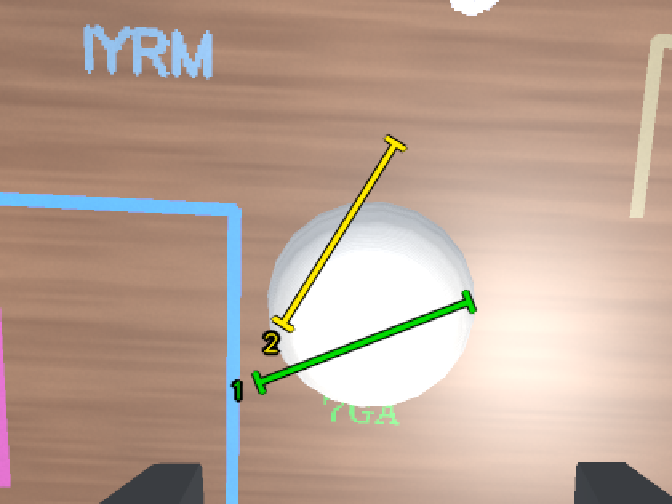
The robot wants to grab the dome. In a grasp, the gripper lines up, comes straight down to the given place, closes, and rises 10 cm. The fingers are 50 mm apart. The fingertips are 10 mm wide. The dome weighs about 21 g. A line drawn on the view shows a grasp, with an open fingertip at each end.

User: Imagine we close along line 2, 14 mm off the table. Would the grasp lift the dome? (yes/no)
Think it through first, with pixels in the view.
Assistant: Open fingertips: (283, 324) and (395, 143)
Way in: a finger hits the dome at (295, 339).
Answer: no
